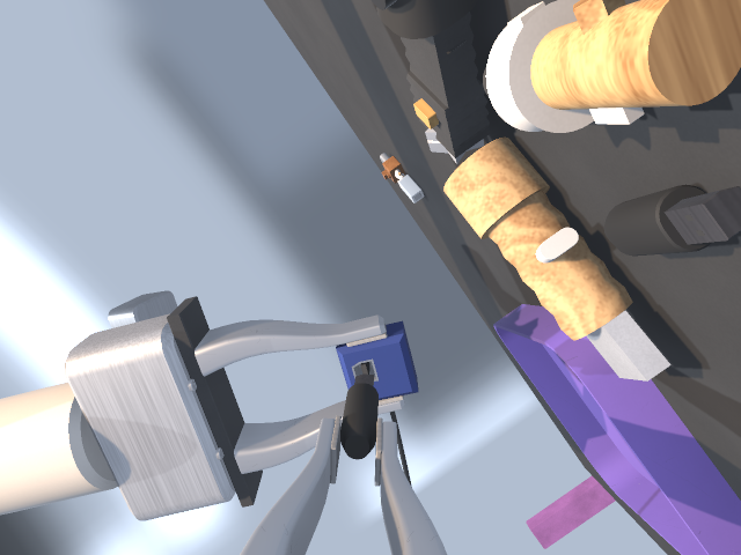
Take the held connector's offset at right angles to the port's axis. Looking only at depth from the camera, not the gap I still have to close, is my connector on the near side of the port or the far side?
It's on the near side.

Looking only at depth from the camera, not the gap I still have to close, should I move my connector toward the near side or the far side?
Toward the far side.

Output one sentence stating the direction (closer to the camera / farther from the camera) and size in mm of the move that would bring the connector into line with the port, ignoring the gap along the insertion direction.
Move it 2.4 mm farther from the camera.

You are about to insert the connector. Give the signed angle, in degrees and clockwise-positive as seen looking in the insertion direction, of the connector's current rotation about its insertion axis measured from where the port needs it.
+17°

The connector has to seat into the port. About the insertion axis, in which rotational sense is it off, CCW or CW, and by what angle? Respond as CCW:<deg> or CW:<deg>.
CW:17
